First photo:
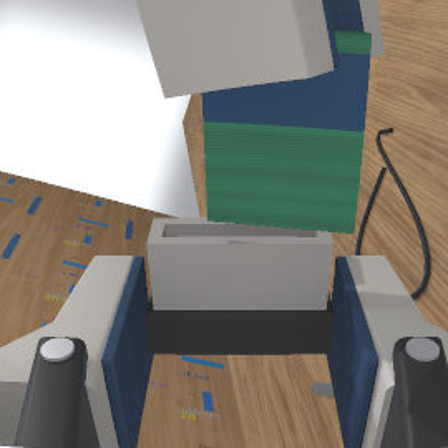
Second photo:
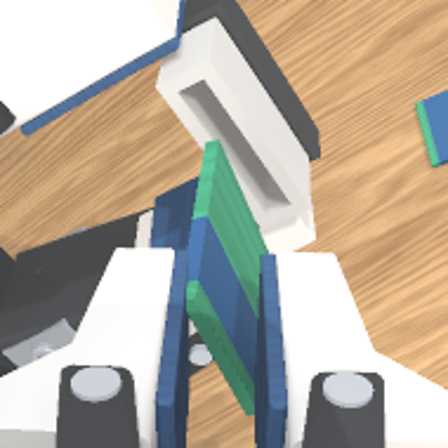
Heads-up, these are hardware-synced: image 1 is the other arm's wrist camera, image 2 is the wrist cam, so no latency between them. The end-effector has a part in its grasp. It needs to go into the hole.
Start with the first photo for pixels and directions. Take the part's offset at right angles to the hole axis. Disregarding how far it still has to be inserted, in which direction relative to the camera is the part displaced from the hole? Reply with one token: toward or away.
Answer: toward

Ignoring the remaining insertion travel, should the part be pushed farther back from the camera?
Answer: Yes.

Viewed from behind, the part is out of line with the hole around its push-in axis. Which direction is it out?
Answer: Clockwise

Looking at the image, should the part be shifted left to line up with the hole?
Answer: Yes

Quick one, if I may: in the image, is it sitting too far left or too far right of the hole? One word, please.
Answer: right

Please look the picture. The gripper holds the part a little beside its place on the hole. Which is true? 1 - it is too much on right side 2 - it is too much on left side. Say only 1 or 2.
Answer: 1

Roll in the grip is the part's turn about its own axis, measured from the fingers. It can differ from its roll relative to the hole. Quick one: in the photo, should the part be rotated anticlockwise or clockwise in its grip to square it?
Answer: It should be rotated clockwise in its grip.

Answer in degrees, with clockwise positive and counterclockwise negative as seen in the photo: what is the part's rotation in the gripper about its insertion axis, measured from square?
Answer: -21°

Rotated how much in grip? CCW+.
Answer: +21°
